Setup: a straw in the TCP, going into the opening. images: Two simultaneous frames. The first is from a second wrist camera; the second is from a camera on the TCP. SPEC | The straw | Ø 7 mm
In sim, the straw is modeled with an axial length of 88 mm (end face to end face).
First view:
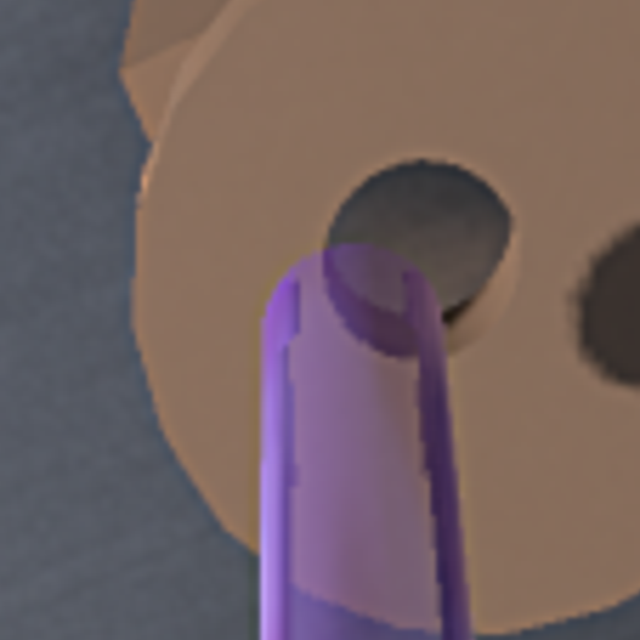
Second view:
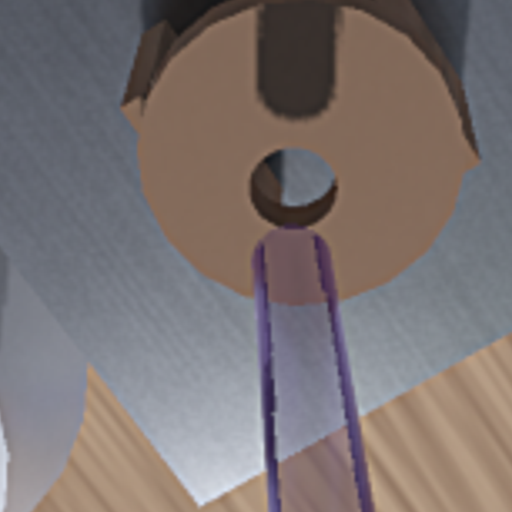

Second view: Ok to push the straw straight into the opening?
No. Swing the straw's back end 3 degrees to the left, pivoting on its tip. Shift the straw 3 mm toward the viewer. Then push it straight in.
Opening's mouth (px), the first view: x=421, y=262
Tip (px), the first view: x=353, y=334
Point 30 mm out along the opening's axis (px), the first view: x=436, y=541
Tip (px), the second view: x=291, y=261
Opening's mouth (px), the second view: x=293, y=188
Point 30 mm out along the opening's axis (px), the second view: x=288, y=330
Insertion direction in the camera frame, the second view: [-0.03, -0.39, 0.92]
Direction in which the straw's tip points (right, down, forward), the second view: [-0.09, -0.36, 0.93]
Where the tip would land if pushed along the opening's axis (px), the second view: x=293, y=217
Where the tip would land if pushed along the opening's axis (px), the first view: x=352, y=251

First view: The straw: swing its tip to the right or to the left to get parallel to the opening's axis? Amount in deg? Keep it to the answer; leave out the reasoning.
Right, 1 degree

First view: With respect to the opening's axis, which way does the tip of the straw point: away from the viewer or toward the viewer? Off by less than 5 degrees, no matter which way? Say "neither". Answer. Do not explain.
neither
